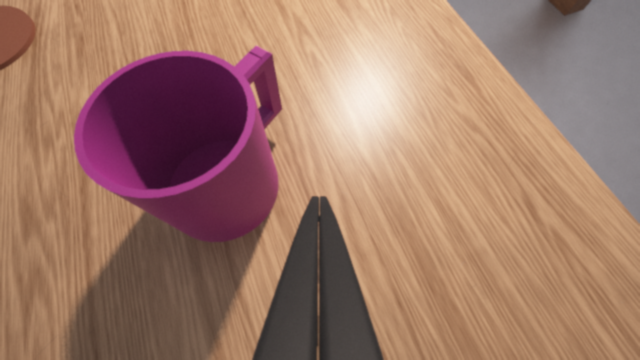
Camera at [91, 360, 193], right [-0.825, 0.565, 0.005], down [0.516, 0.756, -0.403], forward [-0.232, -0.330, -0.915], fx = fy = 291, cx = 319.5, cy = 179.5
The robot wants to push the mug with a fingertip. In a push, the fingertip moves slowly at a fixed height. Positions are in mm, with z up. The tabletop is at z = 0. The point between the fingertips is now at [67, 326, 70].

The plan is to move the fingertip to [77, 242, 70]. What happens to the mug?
It slides, and turns counterclockwise by about 25° (seen from above).

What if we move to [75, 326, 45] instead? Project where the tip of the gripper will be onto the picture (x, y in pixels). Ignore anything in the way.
[306, 229]

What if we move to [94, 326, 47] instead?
[274, 250]

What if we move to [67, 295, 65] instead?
[283, 160]

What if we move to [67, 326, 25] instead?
[318, 230]

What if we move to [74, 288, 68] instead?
[262, 152]

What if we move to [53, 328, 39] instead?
[340, 212]

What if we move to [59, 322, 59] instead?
[328, 197]

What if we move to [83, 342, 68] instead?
[309, 258]
